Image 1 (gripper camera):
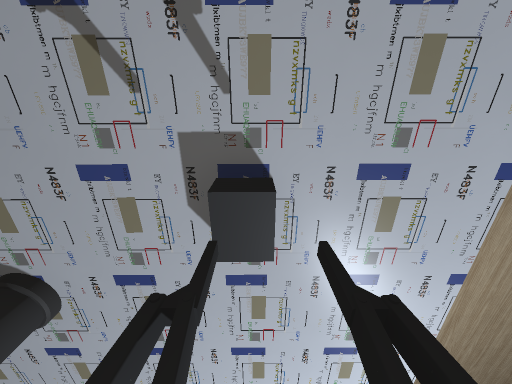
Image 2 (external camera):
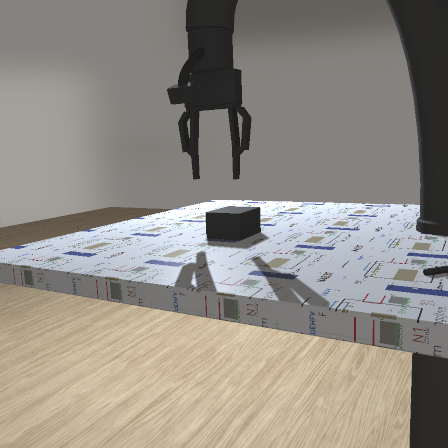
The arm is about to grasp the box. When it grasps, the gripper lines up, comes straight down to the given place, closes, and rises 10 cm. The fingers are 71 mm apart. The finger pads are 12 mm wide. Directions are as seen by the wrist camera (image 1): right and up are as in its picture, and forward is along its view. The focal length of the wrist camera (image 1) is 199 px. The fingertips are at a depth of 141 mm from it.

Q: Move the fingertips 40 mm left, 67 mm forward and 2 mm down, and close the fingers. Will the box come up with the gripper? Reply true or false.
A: false
